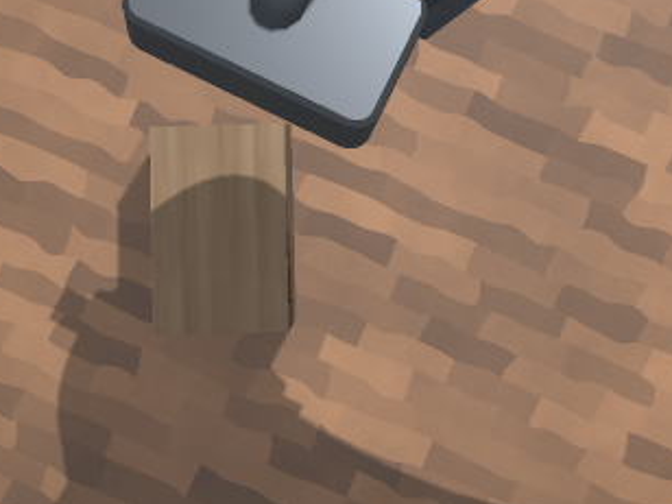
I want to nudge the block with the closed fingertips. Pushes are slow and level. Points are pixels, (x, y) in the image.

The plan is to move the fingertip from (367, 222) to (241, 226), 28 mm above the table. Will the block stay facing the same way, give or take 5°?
Yes.
